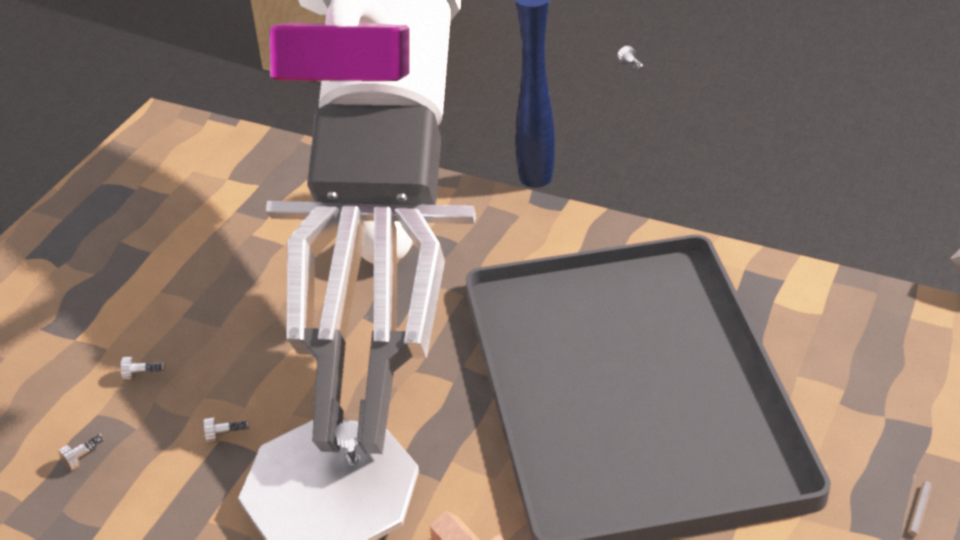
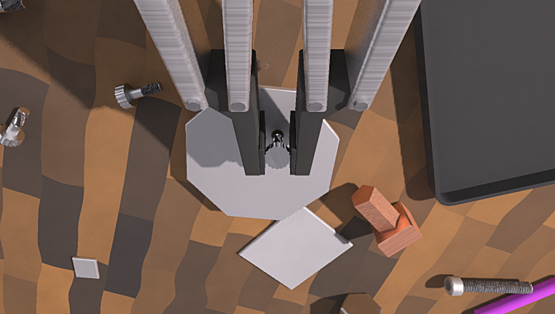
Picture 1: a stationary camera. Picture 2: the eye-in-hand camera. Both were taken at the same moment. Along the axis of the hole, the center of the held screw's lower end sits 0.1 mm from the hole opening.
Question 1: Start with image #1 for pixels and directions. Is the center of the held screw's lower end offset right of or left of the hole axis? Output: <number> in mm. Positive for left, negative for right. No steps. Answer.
1
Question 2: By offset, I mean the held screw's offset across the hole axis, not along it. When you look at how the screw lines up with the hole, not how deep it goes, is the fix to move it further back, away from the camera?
Yes
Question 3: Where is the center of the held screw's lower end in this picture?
(351, 460)
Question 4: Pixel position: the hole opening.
(352, 458)
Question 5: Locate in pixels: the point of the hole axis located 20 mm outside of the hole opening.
(348, 430)
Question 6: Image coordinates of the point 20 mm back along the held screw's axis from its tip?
(347, 432)
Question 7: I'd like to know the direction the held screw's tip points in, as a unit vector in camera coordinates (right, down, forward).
[0.04, 0.75, 0.66]
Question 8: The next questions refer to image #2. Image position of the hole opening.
(277, 135)
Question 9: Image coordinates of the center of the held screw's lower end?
(277, 138)
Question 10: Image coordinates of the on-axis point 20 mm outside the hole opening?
(277, 154)
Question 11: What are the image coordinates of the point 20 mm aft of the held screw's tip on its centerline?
(277, 157)
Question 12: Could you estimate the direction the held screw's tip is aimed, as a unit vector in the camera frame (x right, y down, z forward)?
[0.00, -0.48, 0.88]
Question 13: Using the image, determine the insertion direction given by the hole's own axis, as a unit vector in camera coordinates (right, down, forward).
[0.00, -0.48, 0.88]
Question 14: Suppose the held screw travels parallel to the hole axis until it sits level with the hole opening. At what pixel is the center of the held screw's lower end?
(277, 138)
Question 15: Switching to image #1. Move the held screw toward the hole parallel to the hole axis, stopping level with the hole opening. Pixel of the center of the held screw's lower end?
(351, 461)
